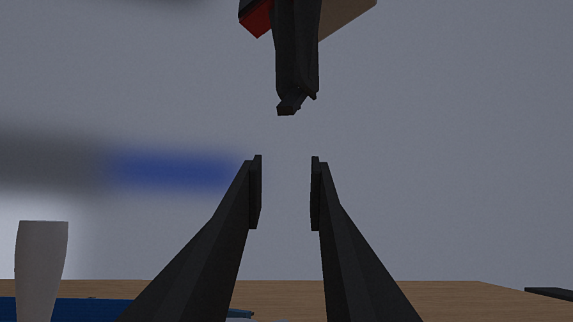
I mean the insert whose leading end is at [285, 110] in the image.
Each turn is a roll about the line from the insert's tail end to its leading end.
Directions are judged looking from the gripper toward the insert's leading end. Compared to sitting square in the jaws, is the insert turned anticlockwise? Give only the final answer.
yes
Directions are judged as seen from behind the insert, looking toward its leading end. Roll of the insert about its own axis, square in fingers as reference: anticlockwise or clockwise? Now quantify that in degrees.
anticlockwise, 29°
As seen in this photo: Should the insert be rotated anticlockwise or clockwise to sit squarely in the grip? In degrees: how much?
anticlockwise, 29°
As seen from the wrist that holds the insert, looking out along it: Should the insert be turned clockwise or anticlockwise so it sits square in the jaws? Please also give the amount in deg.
clockwise, 29°
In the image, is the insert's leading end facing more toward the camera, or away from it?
toward
